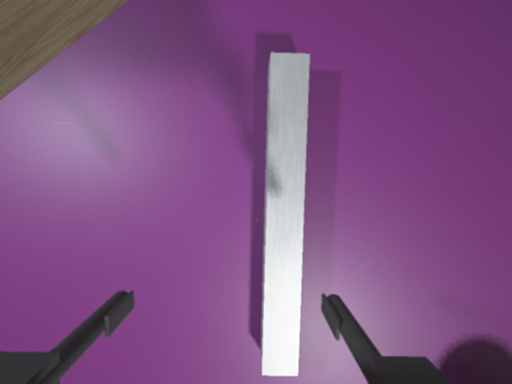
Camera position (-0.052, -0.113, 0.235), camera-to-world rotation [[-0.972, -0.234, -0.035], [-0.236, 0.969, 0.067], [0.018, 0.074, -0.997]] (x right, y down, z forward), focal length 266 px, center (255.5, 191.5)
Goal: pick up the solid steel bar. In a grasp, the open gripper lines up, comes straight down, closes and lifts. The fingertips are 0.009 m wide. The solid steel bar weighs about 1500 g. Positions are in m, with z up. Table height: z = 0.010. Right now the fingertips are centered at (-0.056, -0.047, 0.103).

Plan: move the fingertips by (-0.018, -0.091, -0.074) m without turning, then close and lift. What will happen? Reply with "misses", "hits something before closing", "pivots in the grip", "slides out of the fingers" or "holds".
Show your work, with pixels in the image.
Open fingertips: (225, 146) and (348, 149)
Their height above the table: 0.019 m
Way in: clear.
The fingers overlap it by 0.010 m from their tips.
Width at the pads: 0.027 m
Once gripped, the pads press on it head-on.
Weight: about 1500 g
Center of mass: (282, 218), 0.056 m horizontally from the middle of where it's gripped
That's more twist than the pads can resist.
Answer: pivots in the grip

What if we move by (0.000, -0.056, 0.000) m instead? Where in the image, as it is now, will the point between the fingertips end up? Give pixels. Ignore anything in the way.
(254, 193)

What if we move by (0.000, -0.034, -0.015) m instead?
(244, 229)
